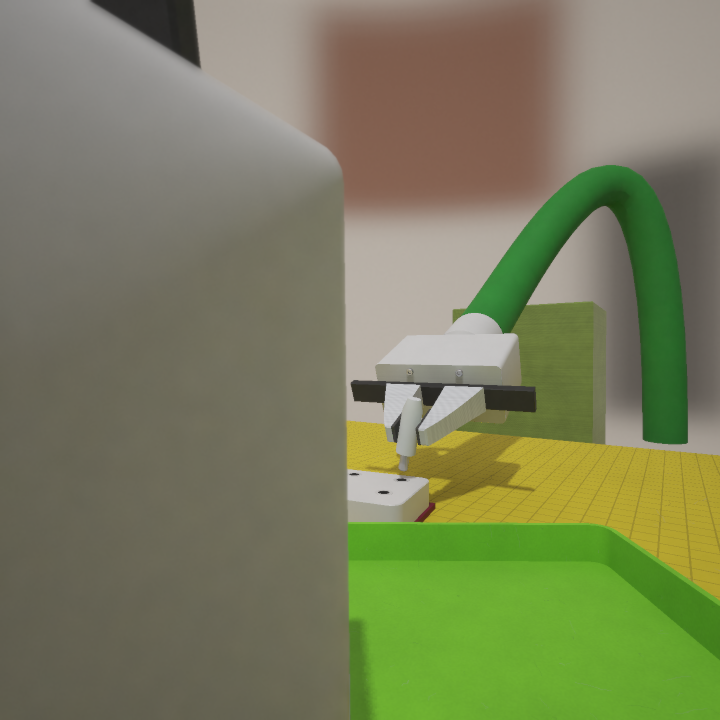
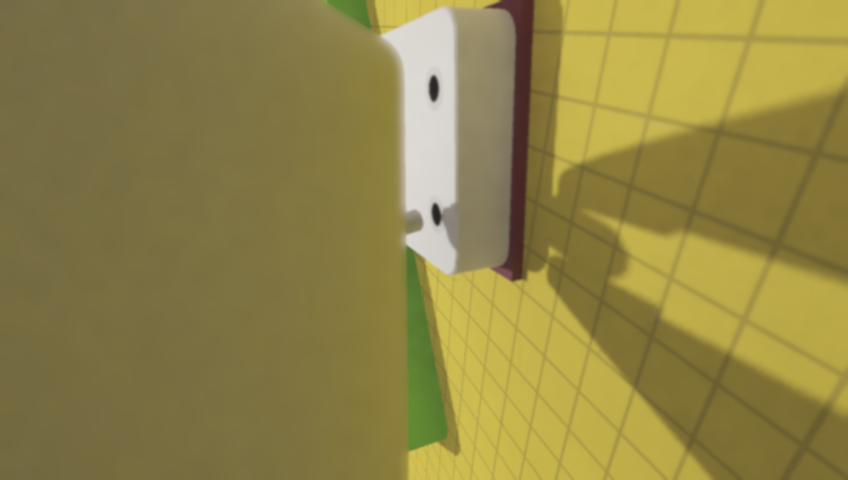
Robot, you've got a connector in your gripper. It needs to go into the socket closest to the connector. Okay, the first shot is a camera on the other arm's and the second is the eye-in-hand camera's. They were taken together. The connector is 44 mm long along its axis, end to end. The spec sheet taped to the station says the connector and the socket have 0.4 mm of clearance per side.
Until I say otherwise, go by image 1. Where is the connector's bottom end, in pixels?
(402, 469)

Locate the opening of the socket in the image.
(401, 479)

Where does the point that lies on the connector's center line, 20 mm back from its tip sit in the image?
(408, 437)

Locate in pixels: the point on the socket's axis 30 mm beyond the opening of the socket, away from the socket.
(401, 428)

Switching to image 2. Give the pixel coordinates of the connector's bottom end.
(420, 218)

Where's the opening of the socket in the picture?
(436, 214)

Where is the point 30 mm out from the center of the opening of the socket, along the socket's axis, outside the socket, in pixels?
(319, 230)

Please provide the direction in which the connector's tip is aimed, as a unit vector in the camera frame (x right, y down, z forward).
[0.93, -0.30, 0.21]

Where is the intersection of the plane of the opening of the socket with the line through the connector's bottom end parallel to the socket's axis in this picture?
(440, 216)

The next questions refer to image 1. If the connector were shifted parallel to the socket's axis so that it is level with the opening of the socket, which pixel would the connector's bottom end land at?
(402, 478)

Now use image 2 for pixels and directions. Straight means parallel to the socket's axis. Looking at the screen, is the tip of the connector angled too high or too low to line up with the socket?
Too high

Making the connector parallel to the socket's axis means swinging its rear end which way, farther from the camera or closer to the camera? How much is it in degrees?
9.0° closer

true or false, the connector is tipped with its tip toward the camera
true

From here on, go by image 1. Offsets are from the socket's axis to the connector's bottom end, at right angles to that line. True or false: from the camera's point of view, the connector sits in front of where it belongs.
False

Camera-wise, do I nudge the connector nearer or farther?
nearer

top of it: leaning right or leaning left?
right

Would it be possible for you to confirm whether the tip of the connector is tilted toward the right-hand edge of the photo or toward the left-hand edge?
It is tilted toward the left-hand edge.
